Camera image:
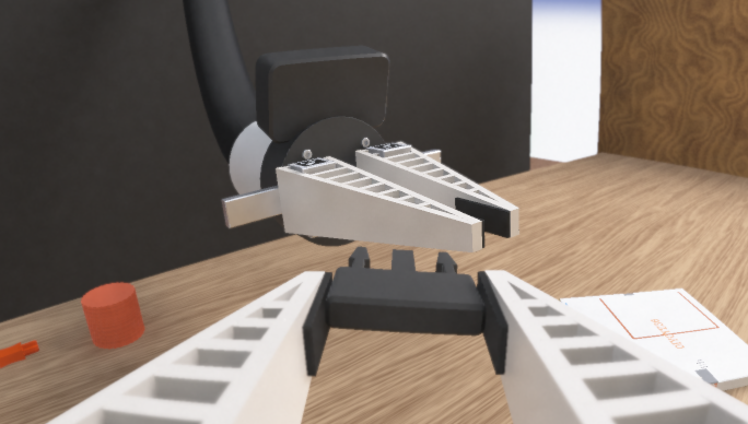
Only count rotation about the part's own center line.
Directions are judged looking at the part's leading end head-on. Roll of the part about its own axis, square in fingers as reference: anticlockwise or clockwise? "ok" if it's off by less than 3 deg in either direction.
Anticlockwise

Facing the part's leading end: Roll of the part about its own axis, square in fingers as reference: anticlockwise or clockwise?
Anticlockwise

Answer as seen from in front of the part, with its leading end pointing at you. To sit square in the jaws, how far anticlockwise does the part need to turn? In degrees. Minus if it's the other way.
-4

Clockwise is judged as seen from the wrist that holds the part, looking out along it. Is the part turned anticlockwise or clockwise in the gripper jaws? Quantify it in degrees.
4 deg clockwise
